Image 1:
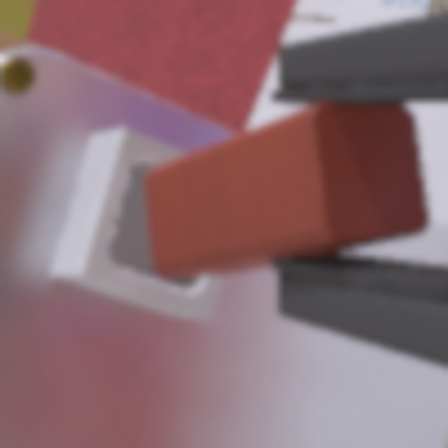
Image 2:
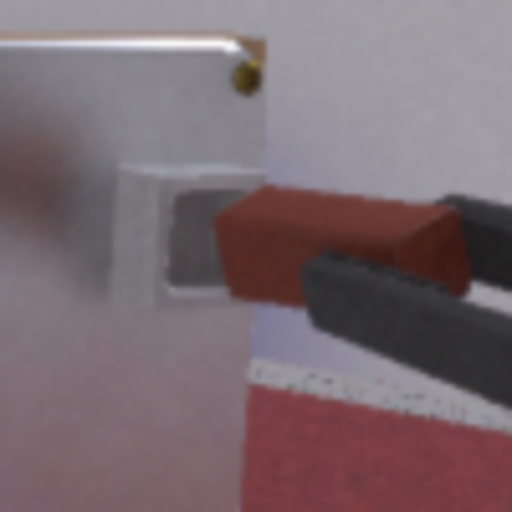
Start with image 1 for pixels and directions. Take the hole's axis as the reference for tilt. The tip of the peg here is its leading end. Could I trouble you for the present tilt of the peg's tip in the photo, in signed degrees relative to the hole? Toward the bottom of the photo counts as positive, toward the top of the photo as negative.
+7°

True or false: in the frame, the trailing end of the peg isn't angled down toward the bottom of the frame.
True

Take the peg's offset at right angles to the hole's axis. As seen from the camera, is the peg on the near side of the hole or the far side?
near

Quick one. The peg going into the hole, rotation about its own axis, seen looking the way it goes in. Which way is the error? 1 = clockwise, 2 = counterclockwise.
2
